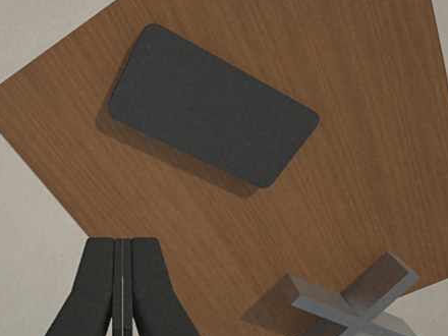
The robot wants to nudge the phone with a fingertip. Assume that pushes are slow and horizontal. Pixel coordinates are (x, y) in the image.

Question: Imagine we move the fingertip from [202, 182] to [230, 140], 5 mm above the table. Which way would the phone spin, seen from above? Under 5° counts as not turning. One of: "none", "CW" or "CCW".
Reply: CCW
